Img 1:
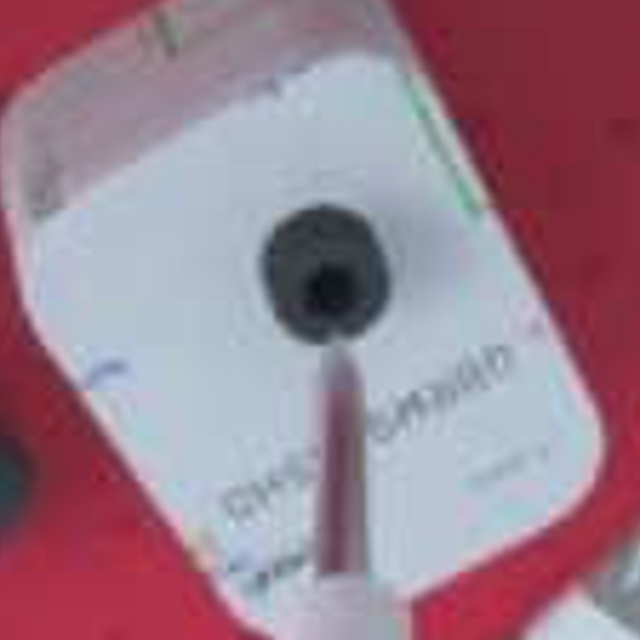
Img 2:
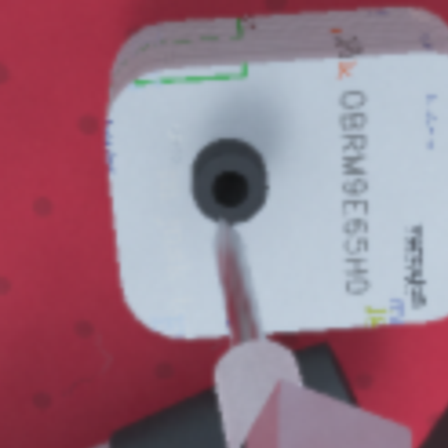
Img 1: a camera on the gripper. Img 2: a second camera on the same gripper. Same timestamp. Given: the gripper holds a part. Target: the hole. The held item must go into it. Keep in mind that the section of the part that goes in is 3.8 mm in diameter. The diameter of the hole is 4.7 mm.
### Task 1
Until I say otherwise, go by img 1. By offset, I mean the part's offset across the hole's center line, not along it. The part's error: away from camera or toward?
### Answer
Toward the camera.
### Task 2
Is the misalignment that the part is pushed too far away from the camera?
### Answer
No
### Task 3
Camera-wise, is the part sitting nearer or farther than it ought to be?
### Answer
nearer
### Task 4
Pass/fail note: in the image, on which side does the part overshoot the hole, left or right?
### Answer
Left
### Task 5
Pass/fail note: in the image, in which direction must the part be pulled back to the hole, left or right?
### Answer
Right
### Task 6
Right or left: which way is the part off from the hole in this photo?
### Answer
It's off to the left.
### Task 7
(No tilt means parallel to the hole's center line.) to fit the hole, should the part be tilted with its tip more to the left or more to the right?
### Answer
left
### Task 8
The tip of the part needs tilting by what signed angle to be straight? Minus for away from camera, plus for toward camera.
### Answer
-7°
